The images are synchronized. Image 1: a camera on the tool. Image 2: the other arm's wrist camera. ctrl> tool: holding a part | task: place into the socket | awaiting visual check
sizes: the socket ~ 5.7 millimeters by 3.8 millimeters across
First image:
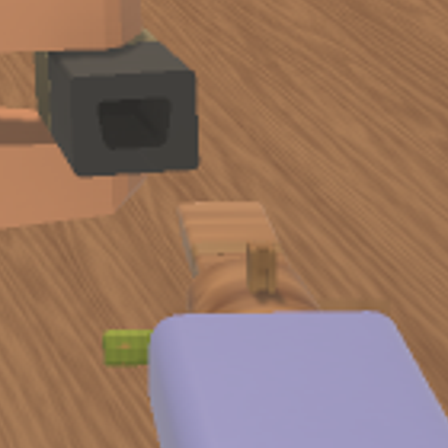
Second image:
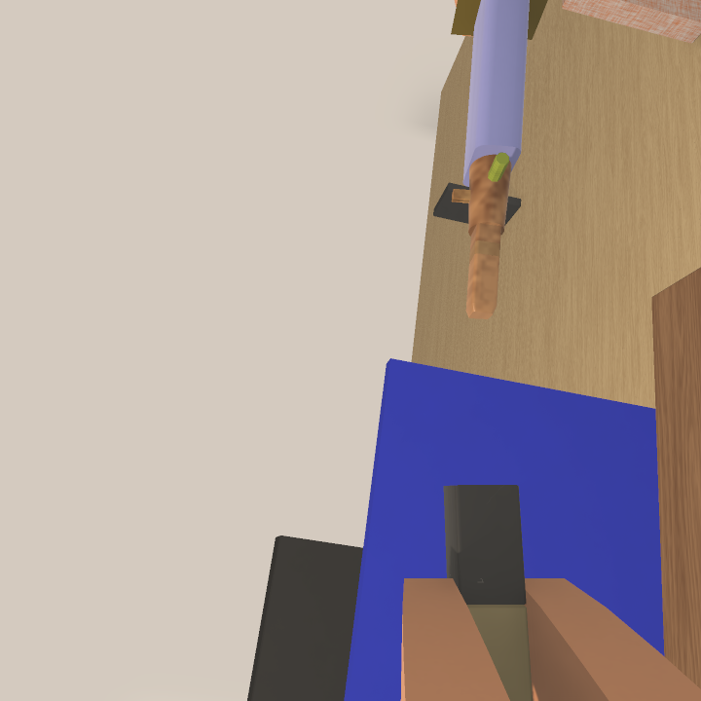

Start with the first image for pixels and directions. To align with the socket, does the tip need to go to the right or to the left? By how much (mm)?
left, 1 mm
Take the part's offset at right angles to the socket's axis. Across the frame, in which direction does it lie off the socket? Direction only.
right
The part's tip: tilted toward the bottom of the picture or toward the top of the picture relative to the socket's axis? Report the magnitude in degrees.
up, 6°
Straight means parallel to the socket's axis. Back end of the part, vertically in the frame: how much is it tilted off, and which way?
6°, down
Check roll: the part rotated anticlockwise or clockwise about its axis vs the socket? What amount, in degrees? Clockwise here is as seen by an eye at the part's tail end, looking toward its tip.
clockwise, 1°
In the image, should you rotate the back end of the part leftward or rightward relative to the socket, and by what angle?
Rightward, 4°
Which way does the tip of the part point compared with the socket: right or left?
Right
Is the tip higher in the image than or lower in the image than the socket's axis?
lower
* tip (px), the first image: [217, 222]
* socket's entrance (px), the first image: [134, 123]
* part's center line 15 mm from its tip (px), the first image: [254, 316]
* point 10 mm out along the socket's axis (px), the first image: [158, 152]
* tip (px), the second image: [480, 315]
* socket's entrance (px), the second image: [478, 485]
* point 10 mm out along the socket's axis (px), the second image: [475, 407]
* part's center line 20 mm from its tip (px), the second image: [489, 181]
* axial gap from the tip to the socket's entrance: 23 mm
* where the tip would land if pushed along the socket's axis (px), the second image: [490, 485]
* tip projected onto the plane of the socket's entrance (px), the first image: [153, 144]
